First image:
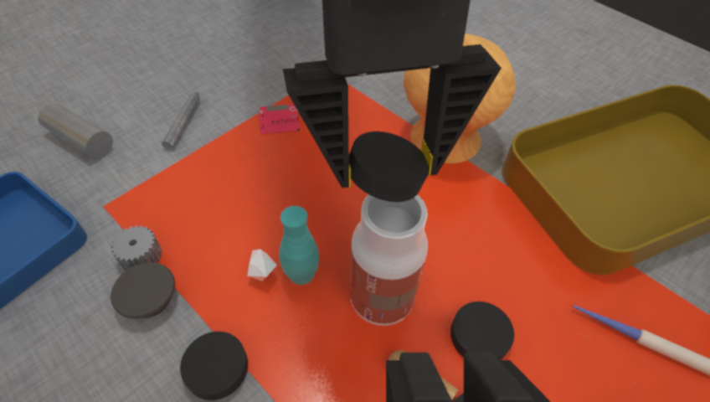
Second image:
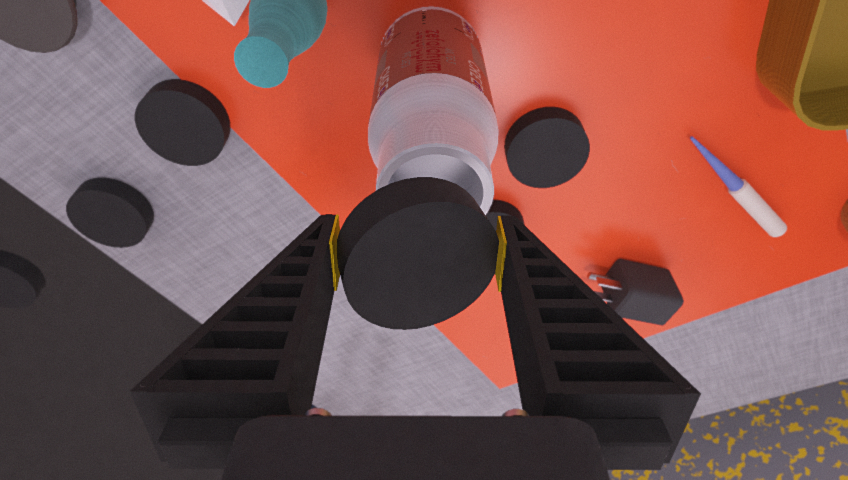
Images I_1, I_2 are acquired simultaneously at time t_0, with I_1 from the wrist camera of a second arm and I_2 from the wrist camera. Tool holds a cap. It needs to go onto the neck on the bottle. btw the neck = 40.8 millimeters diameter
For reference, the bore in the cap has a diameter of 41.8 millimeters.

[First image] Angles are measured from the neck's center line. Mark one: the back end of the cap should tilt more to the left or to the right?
left
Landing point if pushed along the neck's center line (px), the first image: (380, 205)
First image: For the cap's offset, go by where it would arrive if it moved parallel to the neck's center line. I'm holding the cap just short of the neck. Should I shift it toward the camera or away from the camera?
I should shift it toward the camera.
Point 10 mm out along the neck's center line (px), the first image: (395, 200)
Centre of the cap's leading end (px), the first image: (384, 174)
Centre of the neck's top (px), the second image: (434, 195)
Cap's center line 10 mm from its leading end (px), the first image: (389, 160)
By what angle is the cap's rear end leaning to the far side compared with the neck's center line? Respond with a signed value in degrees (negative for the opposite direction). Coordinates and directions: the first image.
10
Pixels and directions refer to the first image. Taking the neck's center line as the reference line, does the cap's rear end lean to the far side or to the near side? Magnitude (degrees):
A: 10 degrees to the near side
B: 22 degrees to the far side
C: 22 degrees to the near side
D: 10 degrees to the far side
D
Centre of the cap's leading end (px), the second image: (411, 243)
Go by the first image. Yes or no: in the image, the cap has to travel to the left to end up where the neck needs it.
No
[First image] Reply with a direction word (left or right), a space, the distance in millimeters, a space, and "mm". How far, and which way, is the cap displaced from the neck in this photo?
left 8.7 mm
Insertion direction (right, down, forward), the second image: [0.00, -0.67, 0.75]
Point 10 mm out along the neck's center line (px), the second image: (435, 214)
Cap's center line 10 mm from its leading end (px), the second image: (421, 264)
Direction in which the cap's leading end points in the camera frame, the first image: [-0.28, 0.69, 0.67]
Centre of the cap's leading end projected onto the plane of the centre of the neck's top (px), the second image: (413, 183)
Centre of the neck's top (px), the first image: (394, 210)
